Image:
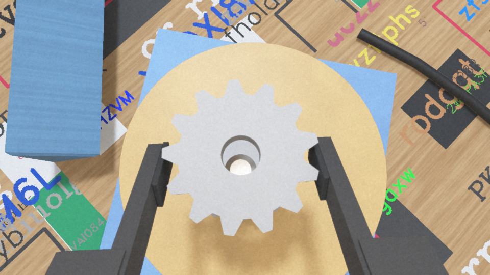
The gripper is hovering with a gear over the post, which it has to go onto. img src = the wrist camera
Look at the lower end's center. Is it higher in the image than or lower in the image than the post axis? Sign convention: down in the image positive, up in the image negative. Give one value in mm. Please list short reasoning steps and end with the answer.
Lower end at (241, 158), post at (240, 169)
Gap along the axis ≈ 9.6 mm
Pushed straight on, it lands at (241, 160)
Its miss has a component of 8.9 px up in the image
Scale that way ≈ 2.97 px/mm
Offset = 8.9 / 2.97 = 3.0 mm
=> -3.0
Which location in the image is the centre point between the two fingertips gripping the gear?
(240, 149)
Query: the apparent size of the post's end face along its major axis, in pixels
21 px
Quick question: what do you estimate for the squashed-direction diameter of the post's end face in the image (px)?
21 px
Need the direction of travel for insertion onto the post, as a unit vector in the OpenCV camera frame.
[0.00, 0.16, 0.99]
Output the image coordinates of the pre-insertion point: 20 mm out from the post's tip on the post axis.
(239, 165)
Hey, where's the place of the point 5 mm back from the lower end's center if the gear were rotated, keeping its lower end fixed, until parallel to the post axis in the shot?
(240, 156)
